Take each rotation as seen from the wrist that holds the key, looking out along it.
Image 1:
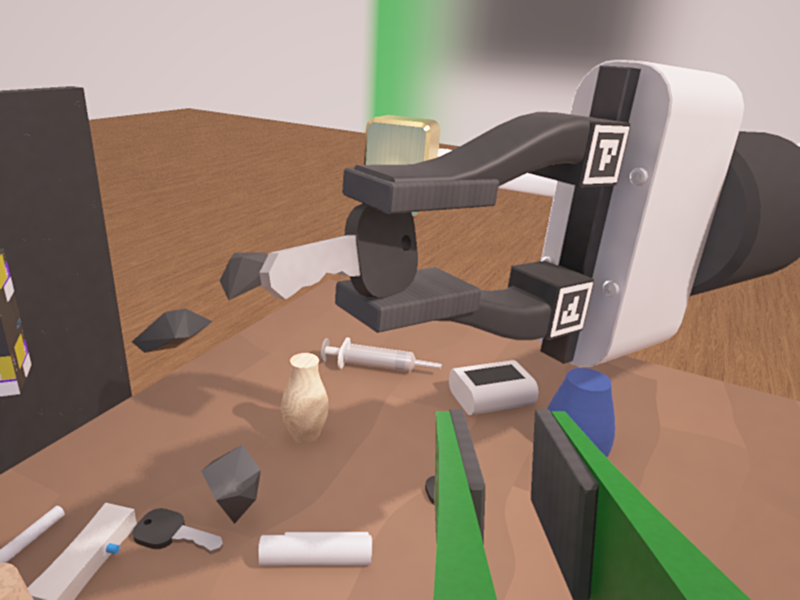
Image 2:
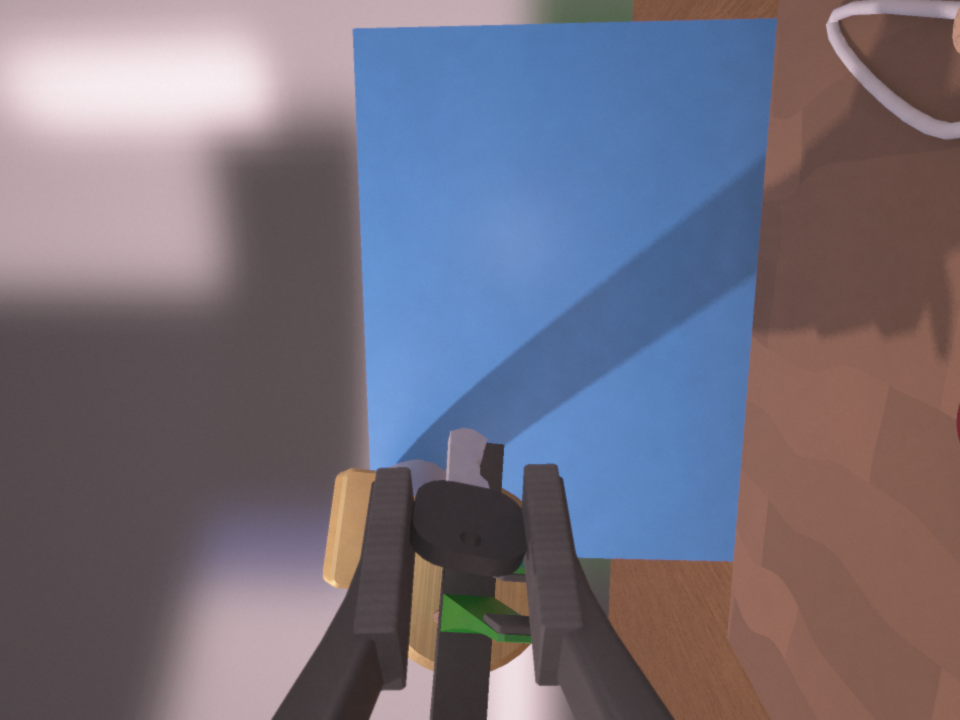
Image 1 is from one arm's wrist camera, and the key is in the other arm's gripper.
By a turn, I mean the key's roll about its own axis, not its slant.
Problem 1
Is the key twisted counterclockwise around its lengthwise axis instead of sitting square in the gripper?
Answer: No
